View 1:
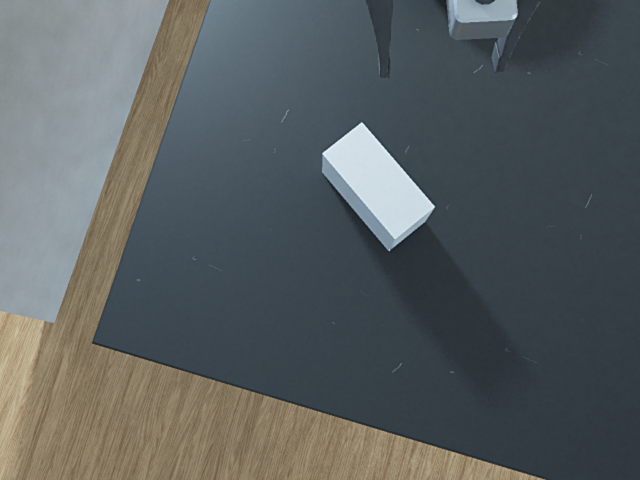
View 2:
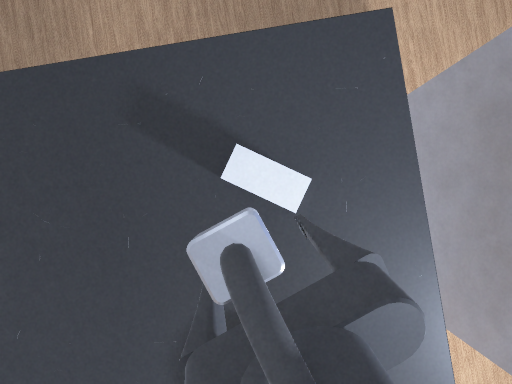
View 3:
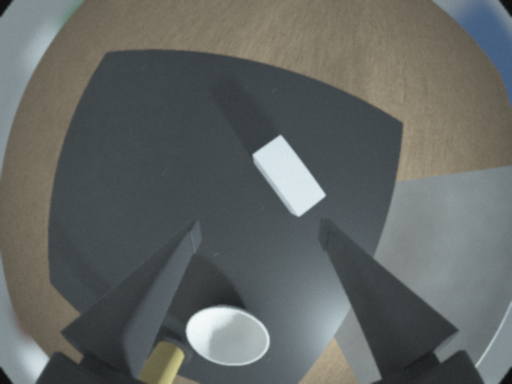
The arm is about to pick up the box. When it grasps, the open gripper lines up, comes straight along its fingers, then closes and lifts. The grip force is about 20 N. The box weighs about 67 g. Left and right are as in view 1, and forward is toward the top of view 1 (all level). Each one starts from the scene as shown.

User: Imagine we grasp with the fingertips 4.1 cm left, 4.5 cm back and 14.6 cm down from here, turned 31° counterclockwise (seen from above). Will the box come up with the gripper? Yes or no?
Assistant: Yes

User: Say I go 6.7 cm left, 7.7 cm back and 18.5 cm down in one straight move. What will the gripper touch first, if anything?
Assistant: The box

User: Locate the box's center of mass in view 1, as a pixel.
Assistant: (375, 188)

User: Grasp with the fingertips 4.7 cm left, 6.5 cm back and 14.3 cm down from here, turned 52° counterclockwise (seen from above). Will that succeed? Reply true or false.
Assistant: false

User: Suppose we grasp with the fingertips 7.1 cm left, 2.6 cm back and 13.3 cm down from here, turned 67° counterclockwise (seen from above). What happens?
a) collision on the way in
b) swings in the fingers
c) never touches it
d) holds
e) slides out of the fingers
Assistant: e

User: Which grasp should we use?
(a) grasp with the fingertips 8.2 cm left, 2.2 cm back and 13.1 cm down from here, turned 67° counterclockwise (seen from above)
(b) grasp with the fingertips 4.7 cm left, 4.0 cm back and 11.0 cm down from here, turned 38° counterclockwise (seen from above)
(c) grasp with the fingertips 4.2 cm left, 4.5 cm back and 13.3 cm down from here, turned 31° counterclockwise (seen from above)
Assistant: (c)

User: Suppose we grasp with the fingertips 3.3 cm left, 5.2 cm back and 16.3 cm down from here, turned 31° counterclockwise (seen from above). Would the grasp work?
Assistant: Yes

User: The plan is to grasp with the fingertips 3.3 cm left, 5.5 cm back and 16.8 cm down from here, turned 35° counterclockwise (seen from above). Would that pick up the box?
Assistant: Yes

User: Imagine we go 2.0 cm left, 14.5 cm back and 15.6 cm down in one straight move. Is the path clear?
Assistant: Yes.

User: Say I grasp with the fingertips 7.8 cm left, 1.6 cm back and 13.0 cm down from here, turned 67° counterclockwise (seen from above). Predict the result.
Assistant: A finger catches its edge, and pushes it aside.

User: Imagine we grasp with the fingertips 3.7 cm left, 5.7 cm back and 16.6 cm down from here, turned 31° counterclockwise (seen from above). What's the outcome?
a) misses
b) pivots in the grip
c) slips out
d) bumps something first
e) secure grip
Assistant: e

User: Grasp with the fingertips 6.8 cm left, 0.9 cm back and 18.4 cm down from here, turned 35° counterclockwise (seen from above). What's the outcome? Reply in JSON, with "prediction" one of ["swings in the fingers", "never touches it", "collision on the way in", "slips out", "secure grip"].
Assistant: {"prediction": "collision on the way in"}

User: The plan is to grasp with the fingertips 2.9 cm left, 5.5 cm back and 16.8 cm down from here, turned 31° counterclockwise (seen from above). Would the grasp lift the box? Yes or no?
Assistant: Yes
